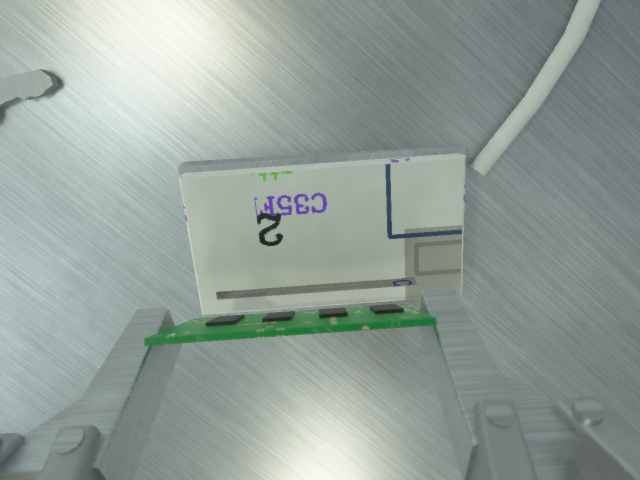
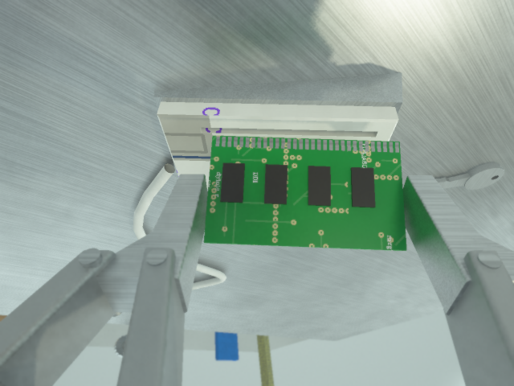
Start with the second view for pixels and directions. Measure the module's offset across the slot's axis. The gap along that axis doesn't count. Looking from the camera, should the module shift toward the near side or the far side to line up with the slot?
Far side
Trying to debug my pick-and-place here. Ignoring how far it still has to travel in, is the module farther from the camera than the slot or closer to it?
Closer
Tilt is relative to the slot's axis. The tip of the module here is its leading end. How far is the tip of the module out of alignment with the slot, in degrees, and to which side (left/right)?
3 degrees, right
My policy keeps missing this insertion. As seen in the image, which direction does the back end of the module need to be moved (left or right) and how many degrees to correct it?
Right, 3 degrees
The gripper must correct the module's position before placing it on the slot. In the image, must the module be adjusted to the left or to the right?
To the left
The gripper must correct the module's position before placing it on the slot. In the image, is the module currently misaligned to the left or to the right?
To the right
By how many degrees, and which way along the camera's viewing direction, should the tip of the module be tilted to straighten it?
21° away from the camera
